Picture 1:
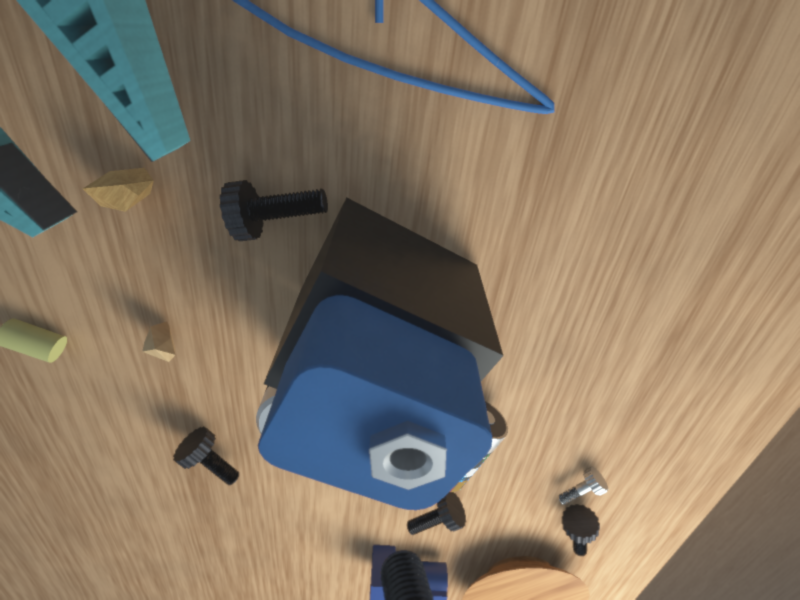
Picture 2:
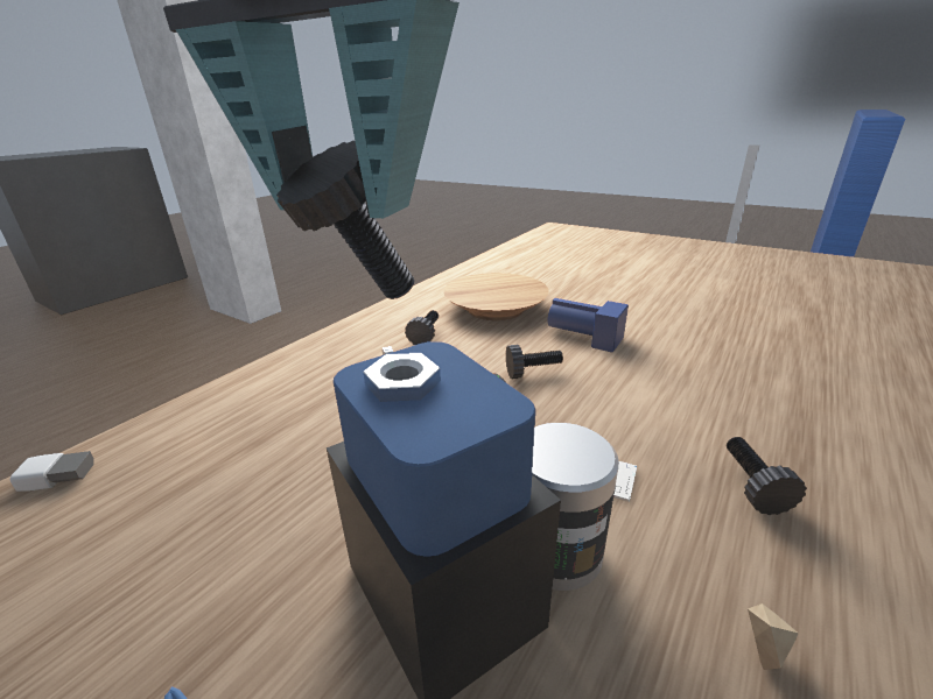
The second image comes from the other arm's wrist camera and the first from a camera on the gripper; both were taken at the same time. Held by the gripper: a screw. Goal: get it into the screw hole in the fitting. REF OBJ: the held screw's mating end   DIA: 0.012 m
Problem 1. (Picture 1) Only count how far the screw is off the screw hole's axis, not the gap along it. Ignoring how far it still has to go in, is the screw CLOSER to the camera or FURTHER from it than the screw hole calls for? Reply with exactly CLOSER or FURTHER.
FURTHER
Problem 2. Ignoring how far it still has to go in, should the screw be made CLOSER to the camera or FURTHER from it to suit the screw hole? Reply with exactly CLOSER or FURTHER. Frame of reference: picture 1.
CLOSER
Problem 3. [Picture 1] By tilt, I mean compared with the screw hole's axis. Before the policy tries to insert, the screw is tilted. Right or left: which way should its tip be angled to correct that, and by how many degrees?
Right, 10 degrees
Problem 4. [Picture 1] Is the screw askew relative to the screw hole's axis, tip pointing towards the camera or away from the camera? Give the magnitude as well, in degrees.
Away, 27 deg
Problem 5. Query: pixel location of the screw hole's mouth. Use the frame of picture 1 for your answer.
(408, 464)
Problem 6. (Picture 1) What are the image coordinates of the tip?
(401, 569)
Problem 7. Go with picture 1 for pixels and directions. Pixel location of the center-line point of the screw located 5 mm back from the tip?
(404, 582)
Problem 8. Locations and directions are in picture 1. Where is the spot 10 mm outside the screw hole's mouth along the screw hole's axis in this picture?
(408, 491)
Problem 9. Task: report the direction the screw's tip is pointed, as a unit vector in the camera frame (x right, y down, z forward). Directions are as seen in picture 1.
[-0.16, -0.09, 0.98]
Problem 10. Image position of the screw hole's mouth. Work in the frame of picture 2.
(401, 369)
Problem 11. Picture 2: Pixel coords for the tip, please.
(399, 287)
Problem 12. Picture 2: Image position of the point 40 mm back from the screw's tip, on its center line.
(332, 188)
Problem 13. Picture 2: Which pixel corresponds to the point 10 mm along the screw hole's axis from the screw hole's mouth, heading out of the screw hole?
(399, 345)
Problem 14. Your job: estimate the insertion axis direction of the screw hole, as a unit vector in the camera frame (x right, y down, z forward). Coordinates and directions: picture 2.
[0.03, 0.88, 0.47]
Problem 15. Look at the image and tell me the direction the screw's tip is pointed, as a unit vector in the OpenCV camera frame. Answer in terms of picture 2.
[0.40, 0.61, 0.69]
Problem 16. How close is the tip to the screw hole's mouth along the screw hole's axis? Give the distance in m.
0.0322 m
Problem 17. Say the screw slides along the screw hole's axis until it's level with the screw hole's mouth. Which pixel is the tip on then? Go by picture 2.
(407, 368)
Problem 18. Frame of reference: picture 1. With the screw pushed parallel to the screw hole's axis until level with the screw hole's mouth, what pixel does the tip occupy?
(402, 466)
